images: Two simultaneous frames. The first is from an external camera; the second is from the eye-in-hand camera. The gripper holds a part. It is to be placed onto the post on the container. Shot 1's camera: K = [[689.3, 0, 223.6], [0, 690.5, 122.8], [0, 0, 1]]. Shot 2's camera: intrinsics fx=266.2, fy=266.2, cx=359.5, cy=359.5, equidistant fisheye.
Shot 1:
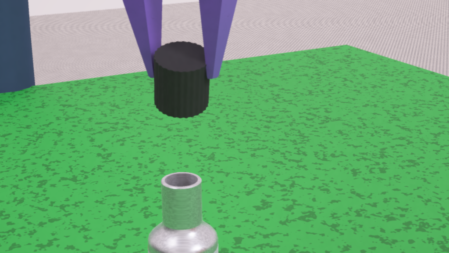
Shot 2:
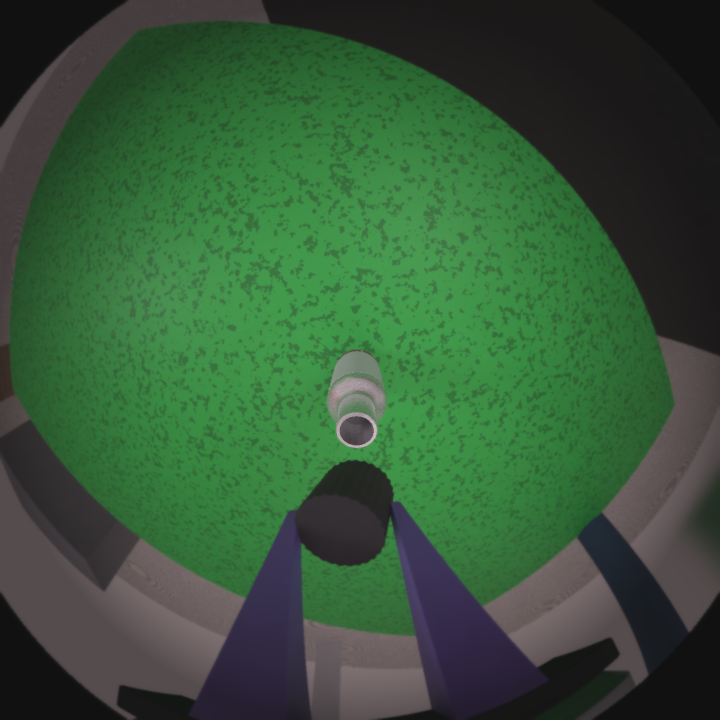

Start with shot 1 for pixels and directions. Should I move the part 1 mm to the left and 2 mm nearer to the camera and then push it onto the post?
Not yet. Swing the part's back end 2.0° to the left and 19.2° further from the camera, pivoting on its leading end. Then make that move, and push it straight on.
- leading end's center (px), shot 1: [181, 101]
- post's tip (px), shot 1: [181, 179]
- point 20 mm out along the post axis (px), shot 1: [180, 137]
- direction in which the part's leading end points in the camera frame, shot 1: [-0.05, 0.79, 0.61]
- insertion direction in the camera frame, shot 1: [0.01, 0.95, 0.33]
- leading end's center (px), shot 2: [357, 492]
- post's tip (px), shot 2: [356, 431]
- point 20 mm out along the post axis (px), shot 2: [356, 459]
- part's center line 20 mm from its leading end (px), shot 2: [341, 527]
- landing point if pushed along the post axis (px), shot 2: [357, 435]
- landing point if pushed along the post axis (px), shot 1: [183, 177]
